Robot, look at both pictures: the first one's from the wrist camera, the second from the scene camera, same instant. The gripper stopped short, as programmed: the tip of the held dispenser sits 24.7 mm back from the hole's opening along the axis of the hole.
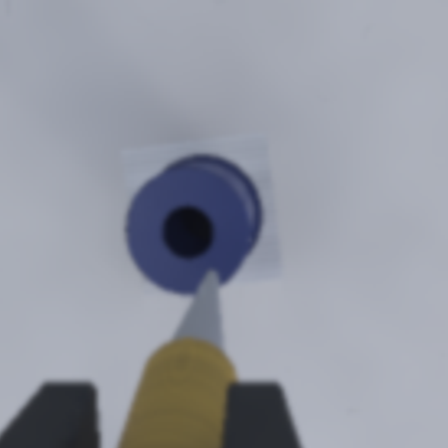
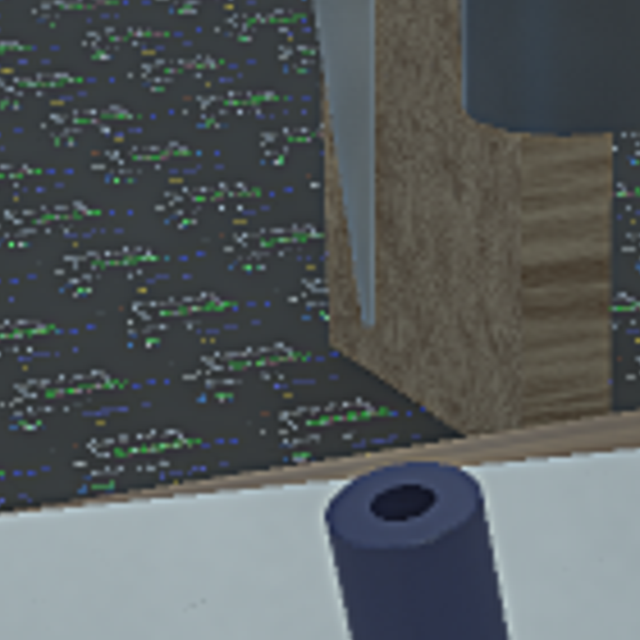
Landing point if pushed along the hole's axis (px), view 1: [218, 260]
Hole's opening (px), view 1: [188, 232]
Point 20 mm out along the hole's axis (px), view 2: [378, 379]
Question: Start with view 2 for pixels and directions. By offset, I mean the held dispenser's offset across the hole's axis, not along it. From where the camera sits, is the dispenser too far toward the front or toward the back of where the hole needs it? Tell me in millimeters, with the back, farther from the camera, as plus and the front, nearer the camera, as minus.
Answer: +7.4 mm
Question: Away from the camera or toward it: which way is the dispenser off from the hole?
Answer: away
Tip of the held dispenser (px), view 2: [369, 324]
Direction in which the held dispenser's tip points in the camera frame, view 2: [0.04, 0.83, 0.56]
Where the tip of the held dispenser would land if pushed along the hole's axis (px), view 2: [399, 476]
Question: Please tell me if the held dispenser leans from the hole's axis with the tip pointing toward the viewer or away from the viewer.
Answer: Toward
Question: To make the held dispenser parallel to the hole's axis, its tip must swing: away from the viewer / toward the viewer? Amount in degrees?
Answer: 5° away
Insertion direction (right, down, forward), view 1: [-0.01, -0.30, 0.95]
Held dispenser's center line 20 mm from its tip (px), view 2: [358, 186]
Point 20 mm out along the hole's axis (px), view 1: [179, 241]
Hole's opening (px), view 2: [403, 502]
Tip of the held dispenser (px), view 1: [212, 275]
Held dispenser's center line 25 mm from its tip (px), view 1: [203, 321]
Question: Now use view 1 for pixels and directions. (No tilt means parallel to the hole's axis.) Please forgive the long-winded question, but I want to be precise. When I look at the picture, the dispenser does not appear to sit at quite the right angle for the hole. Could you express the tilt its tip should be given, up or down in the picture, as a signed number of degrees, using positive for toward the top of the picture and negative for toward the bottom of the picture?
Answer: -8°
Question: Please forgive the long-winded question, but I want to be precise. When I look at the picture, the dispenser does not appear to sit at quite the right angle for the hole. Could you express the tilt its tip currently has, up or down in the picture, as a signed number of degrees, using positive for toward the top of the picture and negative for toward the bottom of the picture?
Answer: +8°
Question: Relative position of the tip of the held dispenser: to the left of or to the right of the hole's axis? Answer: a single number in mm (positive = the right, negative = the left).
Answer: +5.4
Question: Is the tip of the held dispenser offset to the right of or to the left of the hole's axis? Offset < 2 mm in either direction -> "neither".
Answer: Right
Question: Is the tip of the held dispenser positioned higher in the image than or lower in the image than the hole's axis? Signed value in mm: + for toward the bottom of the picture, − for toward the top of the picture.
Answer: +5.0
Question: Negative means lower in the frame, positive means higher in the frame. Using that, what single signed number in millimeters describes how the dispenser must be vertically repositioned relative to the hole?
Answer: +5.0 mm
